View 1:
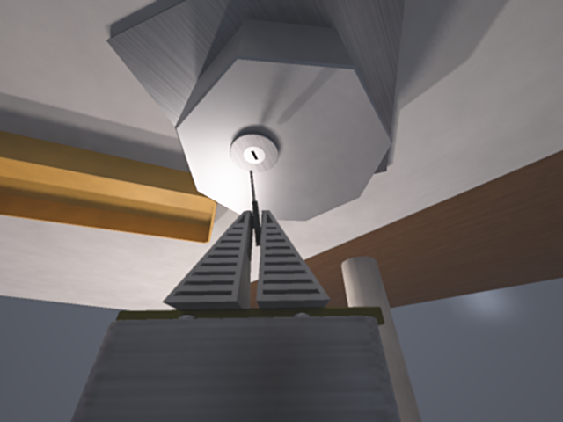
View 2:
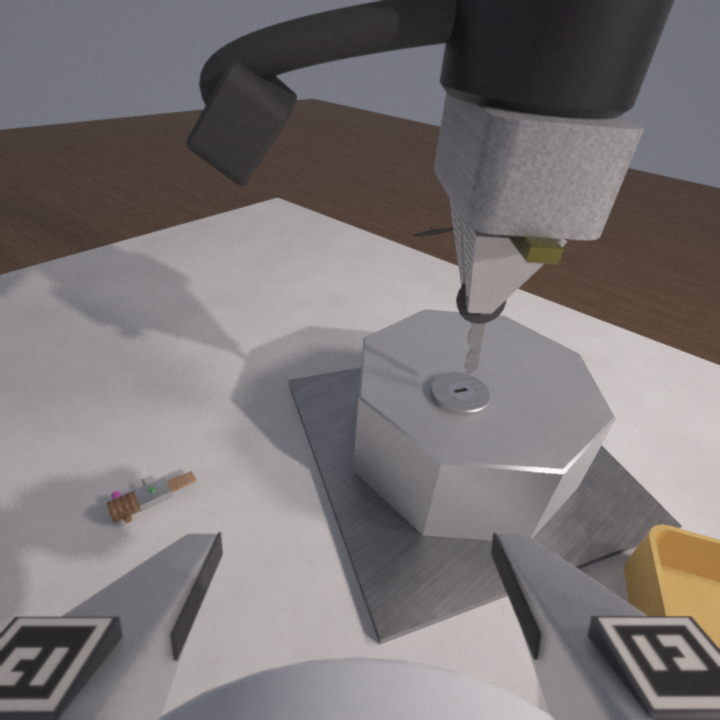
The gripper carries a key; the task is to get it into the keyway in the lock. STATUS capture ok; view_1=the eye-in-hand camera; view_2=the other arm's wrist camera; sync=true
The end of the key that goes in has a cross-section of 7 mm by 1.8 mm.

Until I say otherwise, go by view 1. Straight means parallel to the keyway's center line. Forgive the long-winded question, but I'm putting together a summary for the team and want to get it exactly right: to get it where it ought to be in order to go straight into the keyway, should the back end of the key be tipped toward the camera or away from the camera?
Away
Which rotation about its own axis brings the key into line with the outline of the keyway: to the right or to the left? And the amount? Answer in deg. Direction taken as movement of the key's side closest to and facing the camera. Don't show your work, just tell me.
left, 21.0 degrees
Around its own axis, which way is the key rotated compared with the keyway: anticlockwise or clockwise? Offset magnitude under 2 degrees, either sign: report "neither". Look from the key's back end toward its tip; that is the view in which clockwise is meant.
clockwise
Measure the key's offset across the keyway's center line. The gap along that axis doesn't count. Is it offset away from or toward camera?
Away
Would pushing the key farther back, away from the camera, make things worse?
Yes
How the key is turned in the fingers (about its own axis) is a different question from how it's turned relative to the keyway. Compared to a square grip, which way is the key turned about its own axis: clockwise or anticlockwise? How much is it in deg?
clockwise, 3.2 degrees
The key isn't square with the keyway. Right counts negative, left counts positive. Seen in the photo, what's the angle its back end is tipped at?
-8.0°
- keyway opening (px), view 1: (254, 155)
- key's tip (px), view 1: (250, 171)
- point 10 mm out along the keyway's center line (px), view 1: (253, 166)
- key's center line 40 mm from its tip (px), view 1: (256, 226)
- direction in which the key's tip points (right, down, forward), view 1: [-0.16, -0.78, 0.60]
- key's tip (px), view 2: (469, 372)
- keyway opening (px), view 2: (460, 390)
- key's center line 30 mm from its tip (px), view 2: (478, 316)
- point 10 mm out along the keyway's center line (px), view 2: (464, 375)
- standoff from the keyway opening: 12.9 mm
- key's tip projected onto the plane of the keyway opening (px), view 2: (463, 392)
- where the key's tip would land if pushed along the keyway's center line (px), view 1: (252, 157)
